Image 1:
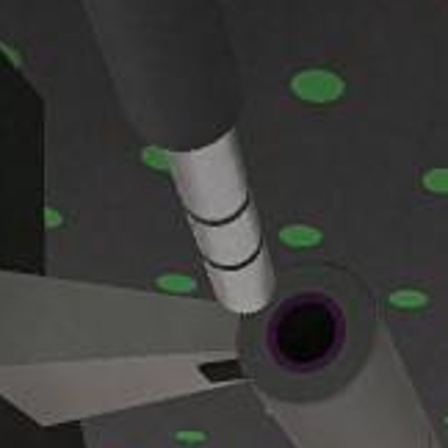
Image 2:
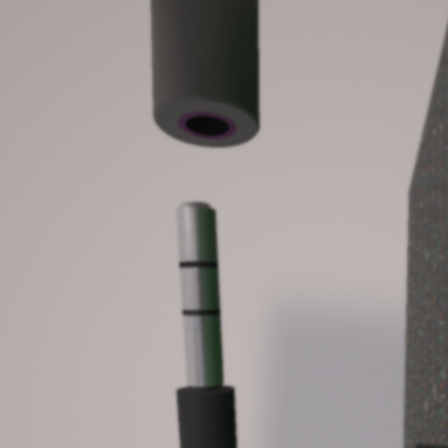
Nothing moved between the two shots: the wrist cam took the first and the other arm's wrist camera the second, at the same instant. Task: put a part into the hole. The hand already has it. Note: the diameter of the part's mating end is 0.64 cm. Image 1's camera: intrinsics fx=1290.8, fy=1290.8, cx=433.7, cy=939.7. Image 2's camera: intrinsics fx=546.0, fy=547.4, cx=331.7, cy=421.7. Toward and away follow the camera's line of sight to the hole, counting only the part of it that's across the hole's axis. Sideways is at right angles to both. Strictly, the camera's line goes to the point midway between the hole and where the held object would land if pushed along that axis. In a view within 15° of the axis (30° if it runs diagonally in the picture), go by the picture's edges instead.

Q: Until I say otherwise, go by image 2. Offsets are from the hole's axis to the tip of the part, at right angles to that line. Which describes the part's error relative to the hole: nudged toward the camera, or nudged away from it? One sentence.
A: It's nudged toward the camera.
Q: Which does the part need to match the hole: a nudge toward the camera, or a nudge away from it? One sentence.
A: It needs a nudge away from the camera.
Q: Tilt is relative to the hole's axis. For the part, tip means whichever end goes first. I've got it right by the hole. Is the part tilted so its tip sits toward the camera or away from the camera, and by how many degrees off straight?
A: Tip toward the camera, 9°
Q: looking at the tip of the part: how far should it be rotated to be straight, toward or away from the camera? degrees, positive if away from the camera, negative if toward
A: +9°
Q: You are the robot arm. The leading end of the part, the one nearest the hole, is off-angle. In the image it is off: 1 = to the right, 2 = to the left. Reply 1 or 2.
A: 2
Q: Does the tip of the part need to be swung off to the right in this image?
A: Yes.
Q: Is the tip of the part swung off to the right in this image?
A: No.
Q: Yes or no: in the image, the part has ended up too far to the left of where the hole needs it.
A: Yes
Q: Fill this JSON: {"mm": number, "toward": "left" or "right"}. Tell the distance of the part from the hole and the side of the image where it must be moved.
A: {"mm": 2.1, "toward": "right"}
